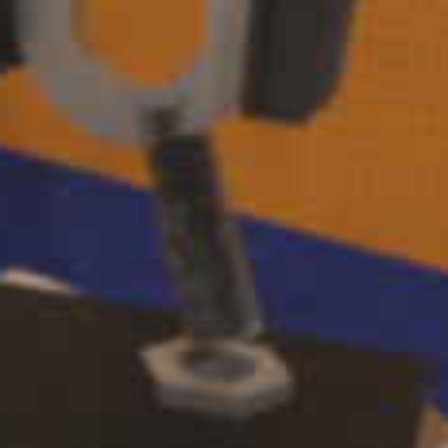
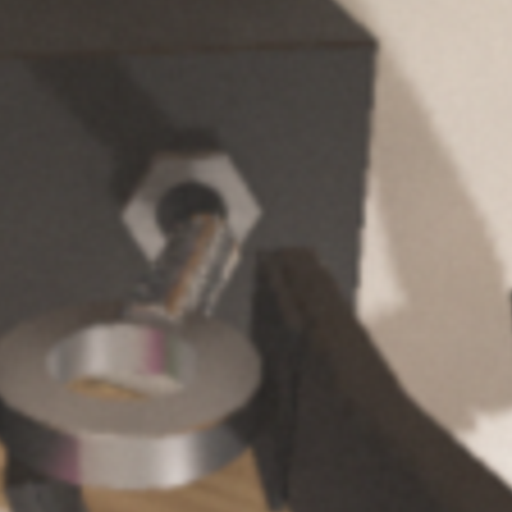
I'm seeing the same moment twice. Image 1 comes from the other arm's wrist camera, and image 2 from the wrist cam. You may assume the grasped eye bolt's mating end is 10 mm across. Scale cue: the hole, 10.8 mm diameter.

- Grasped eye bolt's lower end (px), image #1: (225, 337)
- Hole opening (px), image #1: (216, 364)
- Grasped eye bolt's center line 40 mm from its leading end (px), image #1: (146, 24)
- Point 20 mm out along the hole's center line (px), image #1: (231, 216)
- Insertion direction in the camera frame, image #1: [-0.09, 0.95, 0.31]
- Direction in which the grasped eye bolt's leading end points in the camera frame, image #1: [0.24, 0.95, 0.18]
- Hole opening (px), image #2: (191, 215)
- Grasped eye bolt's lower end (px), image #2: (205, 244)
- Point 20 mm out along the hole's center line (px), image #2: (210, 277)
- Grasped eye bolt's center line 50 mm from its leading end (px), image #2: (99, 425)
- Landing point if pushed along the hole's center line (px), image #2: (200, 230)
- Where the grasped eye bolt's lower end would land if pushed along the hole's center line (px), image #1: (222, 373)
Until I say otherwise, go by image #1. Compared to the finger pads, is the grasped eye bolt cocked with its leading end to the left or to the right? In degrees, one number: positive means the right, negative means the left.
20.7
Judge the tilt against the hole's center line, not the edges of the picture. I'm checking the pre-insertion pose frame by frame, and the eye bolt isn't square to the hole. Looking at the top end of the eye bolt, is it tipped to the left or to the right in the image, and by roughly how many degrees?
To the left, about 19.8°
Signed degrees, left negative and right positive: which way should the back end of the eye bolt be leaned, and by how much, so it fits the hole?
+19.8°
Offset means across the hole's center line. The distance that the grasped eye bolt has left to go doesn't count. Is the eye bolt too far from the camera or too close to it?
Too close to the camera, by 2.7 mm.
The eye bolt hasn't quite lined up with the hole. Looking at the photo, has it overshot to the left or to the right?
It has overshot to the right.
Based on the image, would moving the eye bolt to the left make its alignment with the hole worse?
No
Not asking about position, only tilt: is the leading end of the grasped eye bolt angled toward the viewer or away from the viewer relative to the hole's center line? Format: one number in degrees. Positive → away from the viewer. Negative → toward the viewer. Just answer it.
-6.3
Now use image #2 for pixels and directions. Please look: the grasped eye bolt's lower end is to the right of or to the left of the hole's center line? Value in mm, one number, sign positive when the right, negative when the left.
0.6
